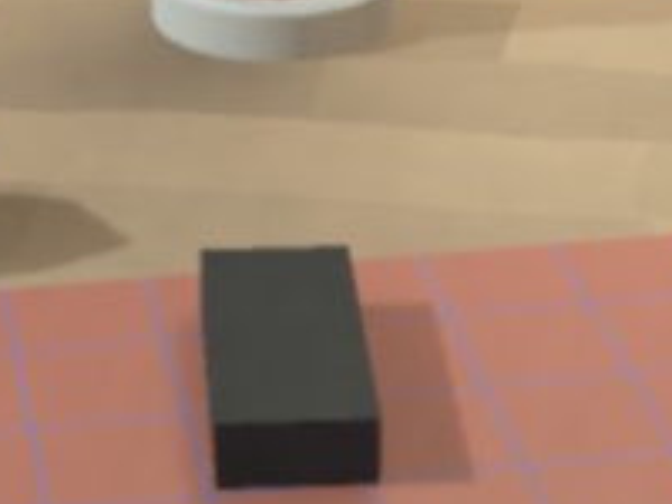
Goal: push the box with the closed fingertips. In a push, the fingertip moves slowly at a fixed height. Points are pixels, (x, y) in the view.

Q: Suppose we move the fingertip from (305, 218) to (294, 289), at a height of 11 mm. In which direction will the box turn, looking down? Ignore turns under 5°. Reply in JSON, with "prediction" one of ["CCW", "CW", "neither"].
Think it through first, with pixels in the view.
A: In the view, it goes mostly down.
The center of mass is at (285, 361).
The push's line passes through the center of mass.
Pushing down, through the center of mass, slides it with almost no turn.
Answer: {"prediction": "neither"}
